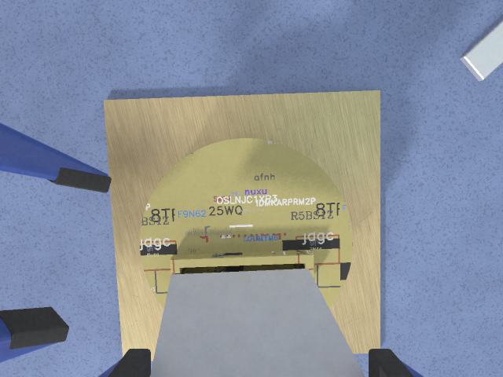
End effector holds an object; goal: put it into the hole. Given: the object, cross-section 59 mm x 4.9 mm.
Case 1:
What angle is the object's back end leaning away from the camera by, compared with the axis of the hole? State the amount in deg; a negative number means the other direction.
10

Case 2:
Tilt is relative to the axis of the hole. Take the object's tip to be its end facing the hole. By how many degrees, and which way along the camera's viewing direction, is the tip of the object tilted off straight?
10° toward the camera

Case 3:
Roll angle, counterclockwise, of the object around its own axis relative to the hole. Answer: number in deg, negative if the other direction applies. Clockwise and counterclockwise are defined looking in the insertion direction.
-2

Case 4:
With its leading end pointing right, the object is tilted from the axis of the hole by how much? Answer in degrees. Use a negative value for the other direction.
-6

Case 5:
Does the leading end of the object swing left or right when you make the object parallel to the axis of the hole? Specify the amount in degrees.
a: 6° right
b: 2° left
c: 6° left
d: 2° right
a

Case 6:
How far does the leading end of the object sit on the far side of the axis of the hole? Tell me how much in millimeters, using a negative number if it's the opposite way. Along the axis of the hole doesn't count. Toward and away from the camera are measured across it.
-2.6

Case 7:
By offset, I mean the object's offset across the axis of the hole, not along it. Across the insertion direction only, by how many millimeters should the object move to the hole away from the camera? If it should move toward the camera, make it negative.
+2.6 mm

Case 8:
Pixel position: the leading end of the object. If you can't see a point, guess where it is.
(241, 276)

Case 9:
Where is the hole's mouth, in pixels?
(242, 270)

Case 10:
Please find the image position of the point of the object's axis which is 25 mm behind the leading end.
(246, 311)

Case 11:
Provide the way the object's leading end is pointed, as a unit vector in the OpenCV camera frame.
[-0.11, -0.28, 0.96]

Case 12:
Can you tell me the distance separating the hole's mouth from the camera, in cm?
17.6 cm

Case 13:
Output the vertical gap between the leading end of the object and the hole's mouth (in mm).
14.8

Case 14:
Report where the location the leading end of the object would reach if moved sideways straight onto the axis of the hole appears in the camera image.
(242, 282)

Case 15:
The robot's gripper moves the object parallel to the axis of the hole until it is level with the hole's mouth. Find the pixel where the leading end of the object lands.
(241, 265)
